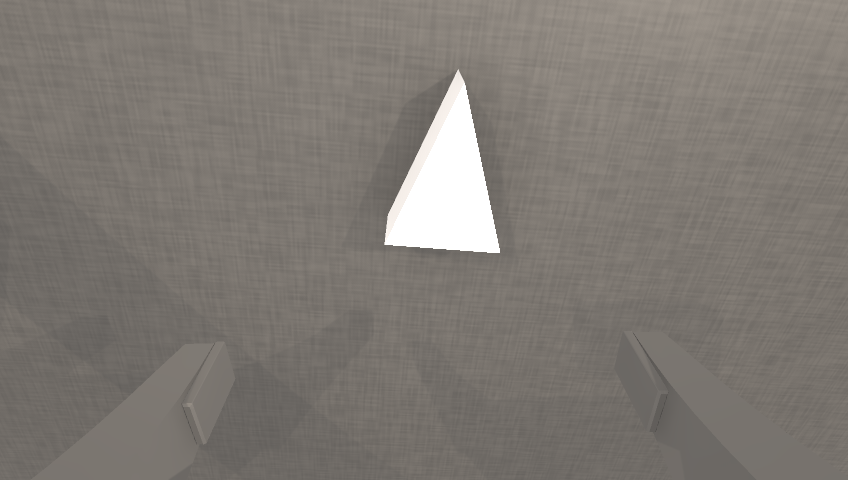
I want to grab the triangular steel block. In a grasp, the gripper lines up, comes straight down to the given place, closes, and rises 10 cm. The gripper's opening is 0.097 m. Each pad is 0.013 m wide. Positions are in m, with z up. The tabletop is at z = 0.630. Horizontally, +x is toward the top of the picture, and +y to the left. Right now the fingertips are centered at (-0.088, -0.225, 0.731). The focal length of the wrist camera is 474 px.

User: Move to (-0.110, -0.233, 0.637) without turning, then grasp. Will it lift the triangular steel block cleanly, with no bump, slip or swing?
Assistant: No.

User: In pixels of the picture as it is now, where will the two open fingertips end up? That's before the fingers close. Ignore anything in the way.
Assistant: (330, 247) and (546, 242)

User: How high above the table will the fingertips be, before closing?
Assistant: 0.007 m

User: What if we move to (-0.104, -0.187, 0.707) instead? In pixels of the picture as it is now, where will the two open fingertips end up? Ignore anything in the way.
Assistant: (143, 345) and (456, 337)
